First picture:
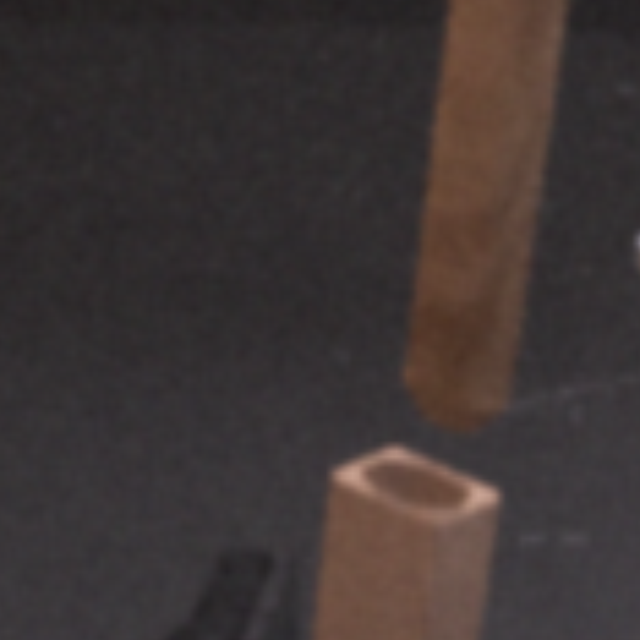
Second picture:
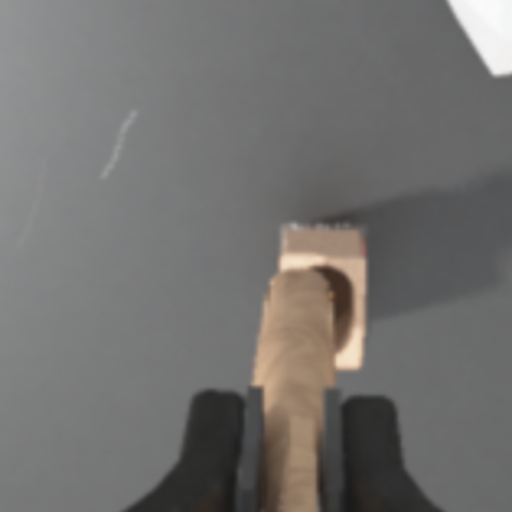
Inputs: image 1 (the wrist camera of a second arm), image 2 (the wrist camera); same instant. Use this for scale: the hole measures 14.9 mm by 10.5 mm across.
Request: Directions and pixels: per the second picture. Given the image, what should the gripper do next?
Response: Twist the grasped handle 5° counterclockwise, as seen from its back end. Shift the grasped handle 4 mm right and 2 mm down in the image. Then push it straight in.
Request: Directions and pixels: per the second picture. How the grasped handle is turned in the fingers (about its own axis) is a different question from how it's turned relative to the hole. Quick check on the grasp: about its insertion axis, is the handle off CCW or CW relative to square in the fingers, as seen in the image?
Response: CW
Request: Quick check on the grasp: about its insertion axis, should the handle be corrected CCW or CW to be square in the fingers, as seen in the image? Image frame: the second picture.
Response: CCW
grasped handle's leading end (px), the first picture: (452, 418)
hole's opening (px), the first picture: (415, 483)
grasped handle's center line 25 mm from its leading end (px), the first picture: (478, 225)
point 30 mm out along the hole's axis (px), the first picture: (446, 254)
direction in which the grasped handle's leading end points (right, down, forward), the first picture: [-0.13, 0.91, 0.40]
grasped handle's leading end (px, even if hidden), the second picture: (296, 308)
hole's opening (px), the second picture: (321, 311)
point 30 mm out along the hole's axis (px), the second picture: (320, 345)
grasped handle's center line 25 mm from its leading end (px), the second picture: (295, 336)
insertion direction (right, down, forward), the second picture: [0.03, -0.12, 0.99]
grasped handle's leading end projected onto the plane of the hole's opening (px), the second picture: (297, 300)
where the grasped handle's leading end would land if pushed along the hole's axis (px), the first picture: (444, 480)
